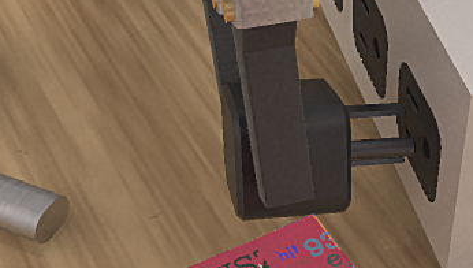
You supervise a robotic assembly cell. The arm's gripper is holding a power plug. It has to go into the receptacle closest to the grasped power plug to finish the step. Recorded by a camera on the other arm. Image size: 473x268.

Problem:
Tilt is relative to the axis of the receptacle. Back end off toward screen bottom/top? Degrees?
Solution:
Toward screen top, 7°
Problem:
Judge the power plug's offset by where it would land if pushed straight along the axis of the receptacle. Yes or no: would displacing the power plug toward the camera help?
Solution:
Yes
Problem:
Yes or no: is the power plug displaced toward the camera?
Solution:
No
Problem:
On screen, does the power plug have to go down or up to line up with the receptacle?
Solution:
Up
